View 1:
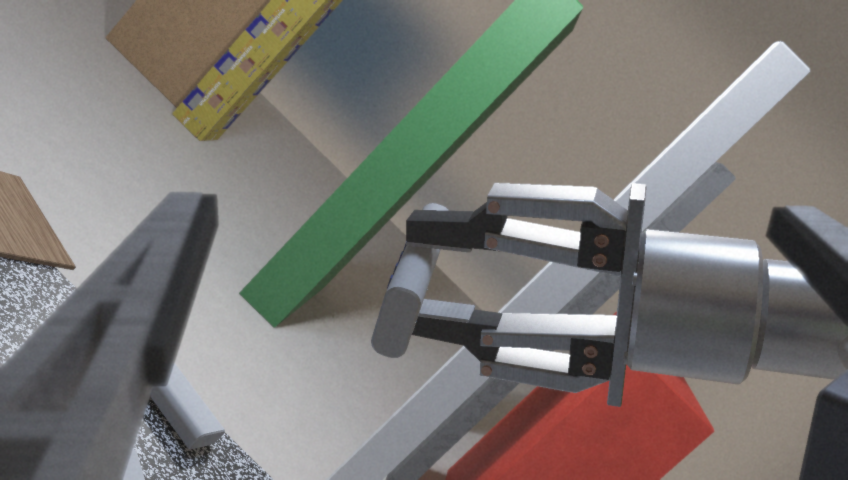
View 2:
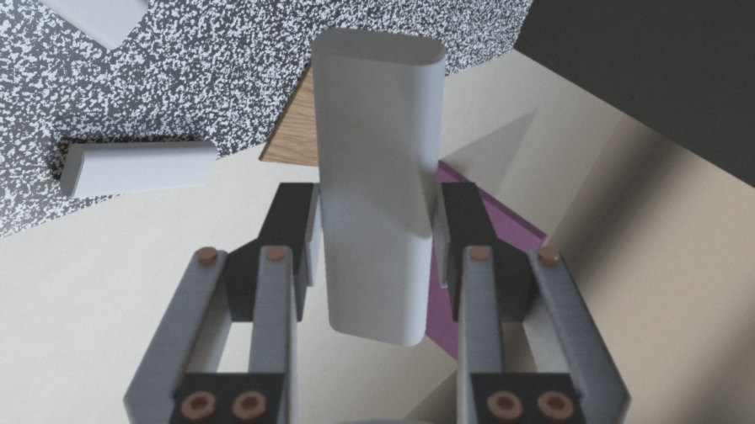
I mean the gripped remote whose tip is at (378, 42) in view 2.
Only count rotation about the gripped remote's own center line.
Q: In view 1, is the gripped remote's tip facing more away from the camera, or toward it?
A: toward
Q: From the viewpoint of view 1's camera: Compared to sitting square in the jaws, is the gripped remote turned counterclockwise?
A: no
